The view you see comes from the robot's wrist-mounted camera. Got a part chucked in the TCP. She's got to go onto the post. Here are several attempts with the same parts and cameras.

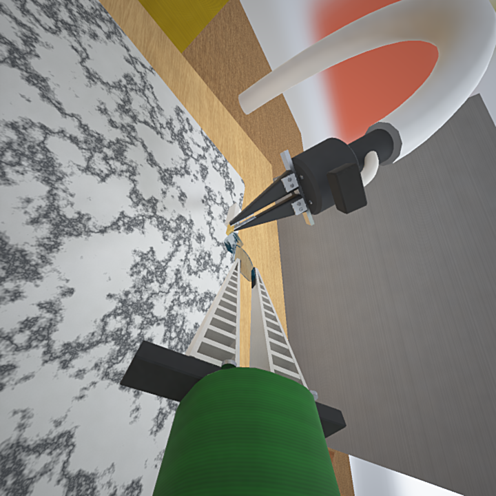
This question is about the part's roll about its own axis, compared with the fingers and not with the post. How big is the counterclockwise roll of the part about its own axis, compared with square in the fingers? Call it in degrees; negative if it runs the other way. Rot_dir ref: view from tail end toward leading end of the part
-11
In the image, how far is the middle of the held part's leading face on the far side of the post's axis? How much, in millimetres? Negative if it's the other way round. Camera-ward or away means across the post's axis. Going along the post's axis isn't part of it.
-3
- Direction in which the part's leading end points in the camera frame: [-0.29, -0.45, 0.85]

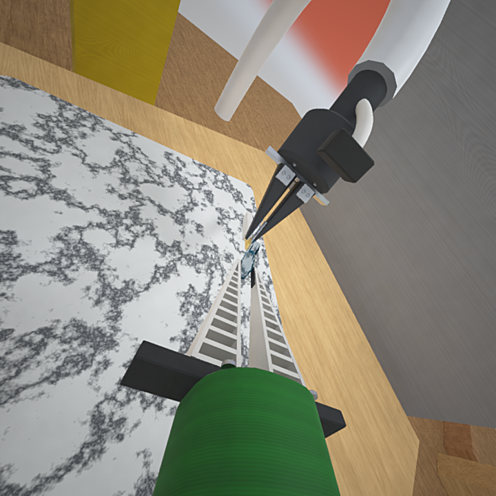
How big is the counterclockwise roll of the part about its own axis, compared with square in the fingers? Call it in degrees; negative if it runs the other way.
0
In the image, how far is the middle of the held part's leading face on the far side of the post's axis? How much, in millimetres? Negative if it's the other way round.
-9
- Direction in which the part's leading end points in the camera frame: [0.14, -0.30, 0.95]

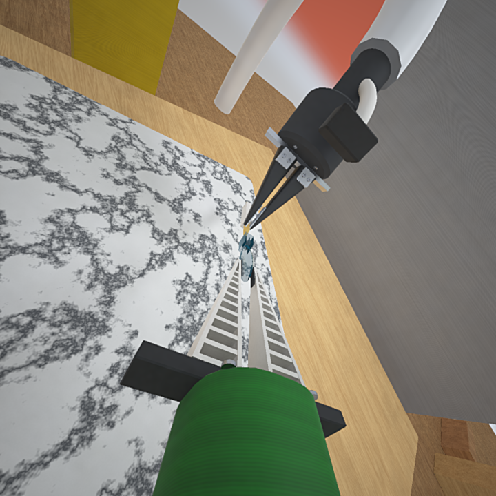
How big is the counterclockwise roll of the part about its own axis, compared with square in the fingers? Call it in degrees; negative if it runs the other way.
0
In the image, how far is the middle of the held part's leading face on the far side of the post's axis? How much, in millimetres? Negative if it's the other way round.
0
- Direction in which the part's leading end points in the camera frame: [0.00, -0.44, 0.90]

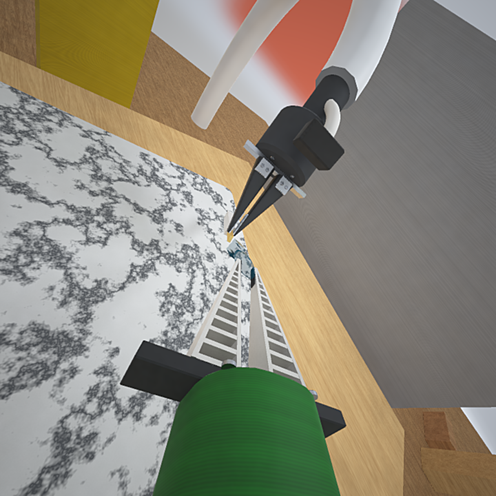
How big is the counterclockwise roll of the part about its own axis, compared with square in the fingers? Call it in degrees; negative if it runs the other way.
-10
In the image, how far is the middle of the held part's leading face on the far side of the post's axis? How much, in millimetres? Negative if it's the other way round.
0
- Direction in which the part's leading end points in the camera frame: [-0.25, -0.31, 0.92]

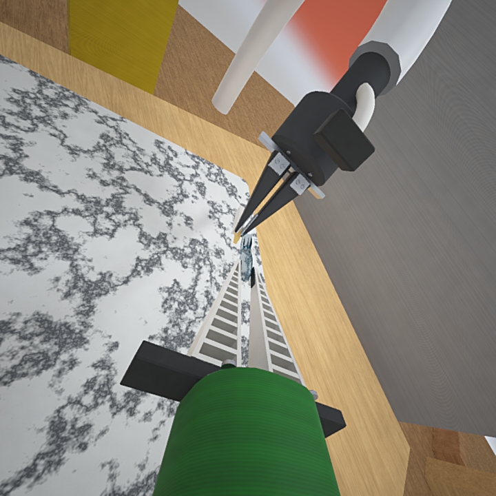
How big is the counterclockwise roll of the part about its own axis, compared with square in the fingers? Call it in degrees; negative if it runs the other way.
+19
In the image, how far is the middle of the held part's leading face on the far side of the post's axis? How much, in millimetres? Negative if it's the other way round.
-5
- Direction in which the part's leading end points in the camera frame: [-0.01, -0.44, 0.90]

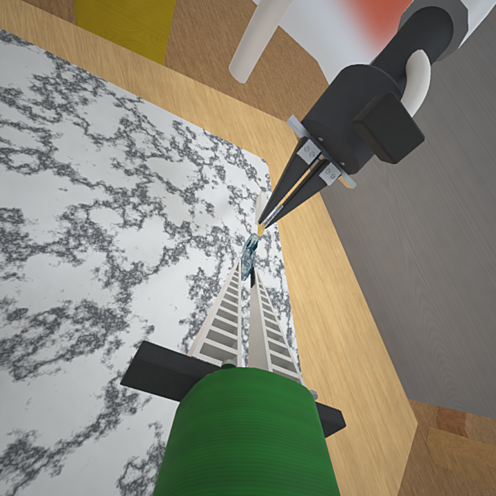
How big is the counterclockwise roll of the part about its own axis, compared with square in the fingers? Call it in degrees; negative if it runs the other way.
-3
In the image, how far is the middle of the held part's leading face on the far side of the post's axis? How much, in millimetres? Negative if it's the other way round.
+6
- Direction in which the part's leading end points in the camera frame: [0.10, -0.40, 0.91]

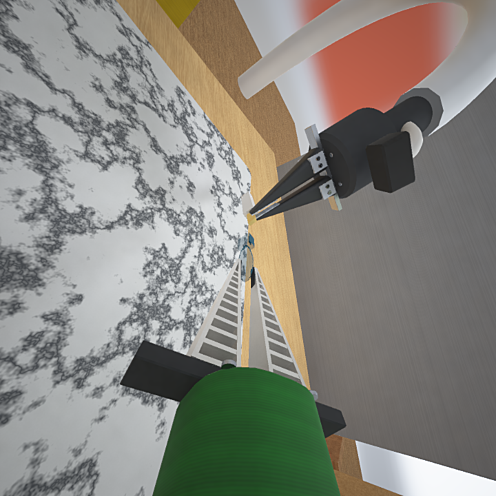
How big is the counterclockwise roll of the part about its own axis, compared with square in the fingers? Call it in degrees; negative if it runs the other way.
-22
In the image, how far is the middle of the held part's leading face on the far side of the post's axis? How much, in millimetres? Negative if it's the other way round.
+18
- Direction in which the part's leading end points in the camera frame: [0.00, -0.44, 0.90]

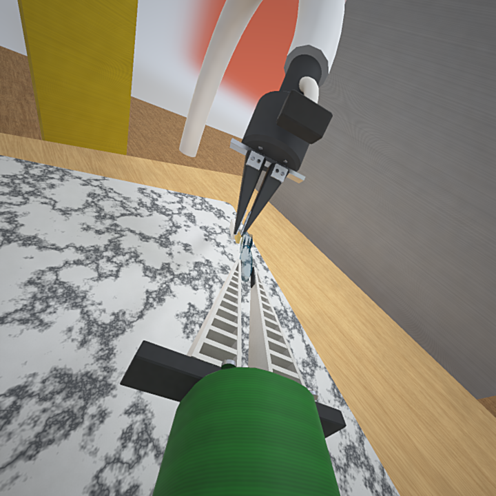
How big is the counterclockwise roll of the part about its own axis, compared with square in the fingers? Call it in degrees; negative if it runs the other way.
+14
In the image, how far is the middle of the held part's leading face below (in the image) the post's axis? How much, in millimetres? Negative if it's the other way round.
-3
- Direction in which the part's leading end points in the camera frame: [0.00, -0.44, 0.90]
